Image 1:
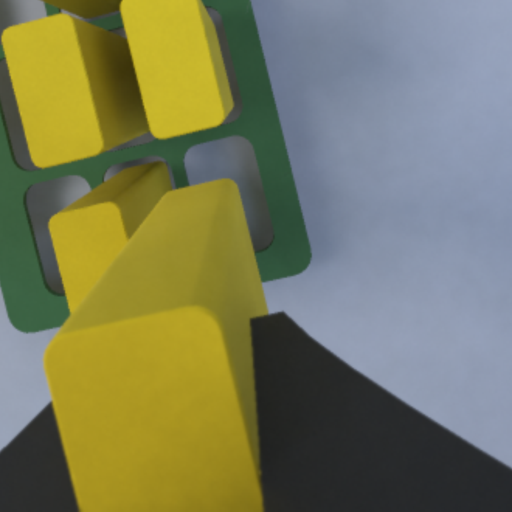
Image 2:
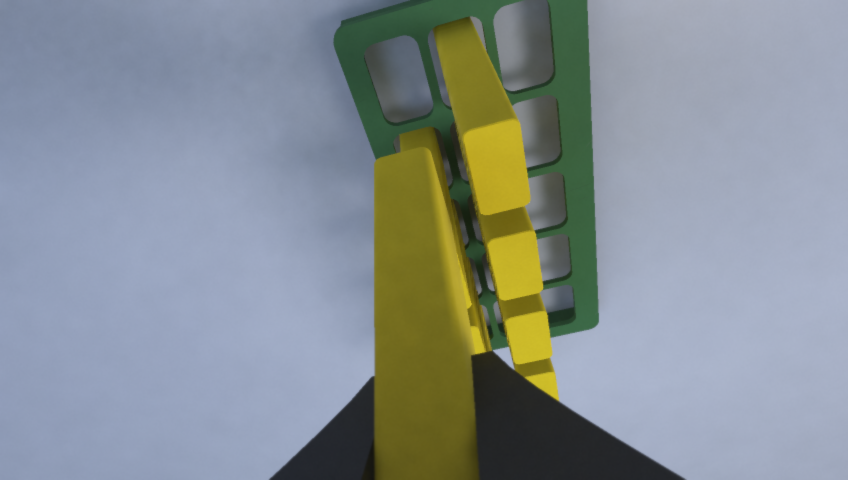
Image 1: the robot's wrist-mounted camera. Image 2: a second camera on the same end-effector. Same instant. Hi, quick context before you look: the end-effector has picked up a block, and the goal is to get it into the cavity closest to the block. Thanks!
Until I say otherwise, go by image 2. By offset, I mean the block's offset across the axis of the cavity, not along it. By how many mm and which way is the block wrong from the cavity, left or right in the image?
1 mm right
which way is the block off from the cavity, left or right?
right
